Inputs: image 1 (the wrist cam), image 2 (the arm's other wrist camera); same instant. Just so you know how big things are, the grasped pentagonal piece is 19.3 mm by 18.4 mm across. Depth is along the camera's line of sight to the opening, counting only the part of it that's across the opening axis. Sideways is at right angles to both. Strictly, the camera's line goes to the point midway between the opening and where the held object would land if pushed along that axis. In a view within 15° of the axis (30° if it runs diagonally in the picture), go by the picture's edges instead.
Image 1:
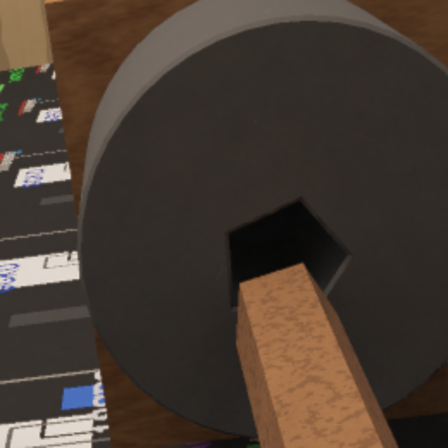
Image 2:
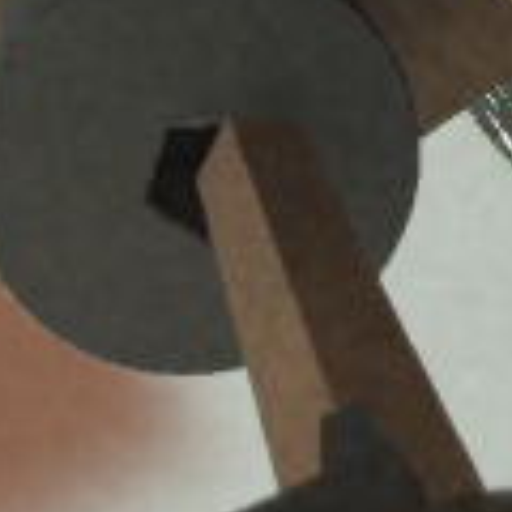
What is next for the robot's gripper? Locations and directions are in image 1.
Turn the grasped pentagonal piece 7° counterclockwise, as seen from its back end. Shift the grasped pentagonal piece 3 mm right and 7 mm toward the camera. Then slide it straight in.
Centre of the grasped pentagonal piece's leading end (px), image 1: [281, 313]
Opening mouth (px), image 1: [283, 264]
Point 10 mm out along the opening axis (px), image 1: [290, 282]
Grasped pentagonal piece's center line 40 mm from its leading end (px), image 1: [314, 406]
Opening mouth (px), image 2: [210, 179]
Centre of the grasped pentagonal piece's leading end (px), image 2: [255, 165]
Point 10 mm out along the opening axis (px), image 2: [215, 202]
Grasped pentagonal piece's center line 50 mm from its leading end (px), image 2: [304, 294]
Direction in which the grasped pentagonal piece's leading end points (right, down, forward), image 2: [0.01, -0.49, 0.87]
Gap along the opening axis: 4 mm
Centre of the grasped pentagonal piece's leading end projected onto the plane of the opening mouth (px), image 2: [252, 157]
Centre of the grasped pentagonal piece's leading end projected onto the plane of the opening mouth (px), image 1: [279, 306]
